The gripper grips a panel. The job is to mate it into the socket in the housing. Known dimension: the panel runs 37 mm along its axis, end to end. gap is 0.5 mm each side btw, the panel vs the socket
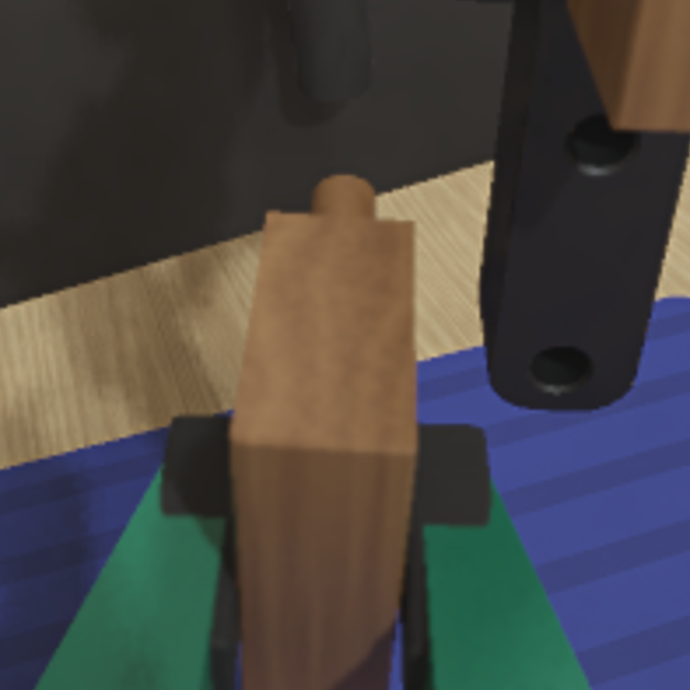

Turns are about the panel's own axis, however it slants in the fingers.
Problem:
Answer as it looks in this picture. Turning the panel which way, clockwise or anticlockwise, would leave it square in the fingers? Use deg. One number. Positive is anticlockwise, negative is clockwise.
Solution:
-0.1

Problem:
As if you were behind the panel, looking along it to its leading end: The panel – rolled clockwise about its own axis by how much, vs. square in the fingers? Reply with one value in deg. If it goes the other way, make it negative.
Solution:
-0.1
